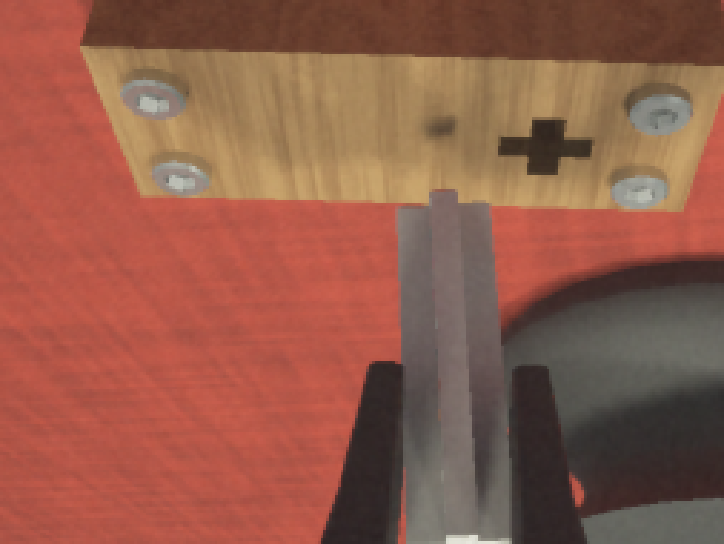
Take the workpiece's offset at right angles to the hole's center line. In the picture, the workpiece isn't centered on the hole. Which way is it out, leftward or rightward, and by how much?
Leftward, 9.6 mm

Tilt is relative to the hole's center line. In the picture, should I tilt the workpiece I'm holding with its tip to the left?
No

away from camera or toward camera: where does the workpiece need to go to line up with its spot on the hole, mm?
away from camera, 3.3 mm

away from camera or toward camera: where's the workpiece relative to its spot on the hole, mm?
toward camera, 3.3 mm

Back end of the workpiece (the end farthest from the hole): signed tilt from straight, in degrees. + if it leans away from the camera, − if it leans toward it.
7.5°

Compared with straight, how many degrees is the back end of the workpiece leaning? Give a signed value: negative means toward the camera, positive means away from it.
+7.5°

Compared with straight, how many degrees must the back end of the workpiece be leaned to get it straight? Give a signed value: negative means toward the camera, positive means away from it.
-7.5°
